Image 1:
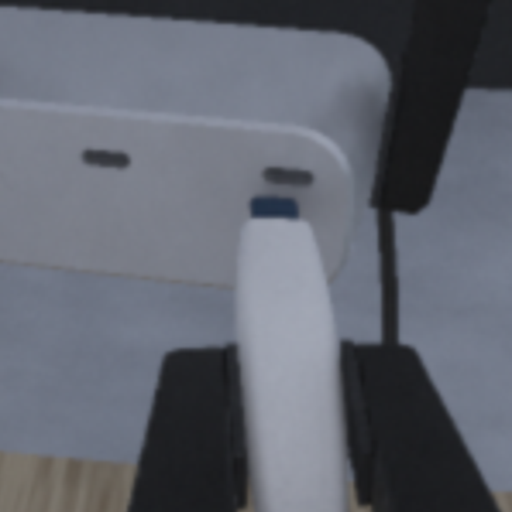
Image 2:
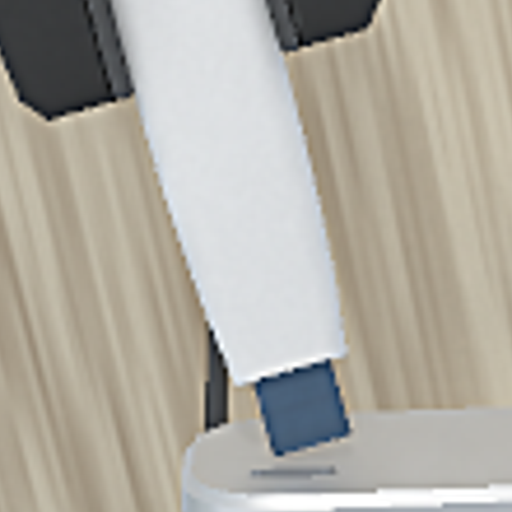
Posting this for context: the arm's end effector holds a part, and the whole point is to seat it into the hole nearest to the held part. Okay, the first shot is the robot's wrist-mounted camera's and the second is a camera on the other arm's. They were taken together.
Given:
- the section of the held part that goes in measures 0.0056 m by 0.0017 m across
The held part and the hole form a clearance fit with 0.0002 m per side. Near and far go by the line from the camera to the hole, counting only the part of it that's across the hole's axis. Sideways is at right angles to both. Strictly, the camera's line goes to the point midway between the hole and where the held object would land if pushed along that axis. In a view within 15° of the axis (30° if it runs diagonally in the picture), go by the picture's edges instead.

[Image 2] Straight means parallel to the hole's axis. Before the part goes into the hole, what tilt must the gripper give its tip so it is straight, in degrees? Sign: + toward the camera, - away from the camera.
-17°

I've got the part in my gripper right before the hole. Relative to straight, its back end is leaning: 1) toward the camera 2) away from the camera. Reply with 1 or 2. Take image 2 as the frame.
2

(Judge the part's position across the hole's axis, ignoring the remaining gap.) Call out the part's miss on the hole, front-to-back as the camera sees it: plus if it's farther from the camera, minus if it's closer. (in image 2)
+3.0 mm

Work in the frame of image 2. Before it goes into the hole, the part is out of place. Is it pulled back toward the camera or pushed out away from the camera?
Pushed out

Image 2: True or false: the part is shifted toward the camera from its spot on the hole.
False

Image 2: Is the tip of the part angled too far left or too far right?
Too far right

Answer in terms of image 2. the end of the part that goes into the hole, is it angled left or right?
right

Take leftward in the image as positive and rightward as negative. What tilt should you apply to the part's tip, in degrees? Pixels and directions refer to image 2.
14°

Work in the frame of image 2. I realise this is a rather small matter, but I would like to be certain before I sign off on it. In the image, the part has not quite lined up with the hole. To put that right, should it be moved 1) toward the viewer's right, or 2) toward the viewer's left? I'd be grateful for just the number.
2

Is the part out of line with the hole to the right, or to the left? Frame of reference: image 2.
right
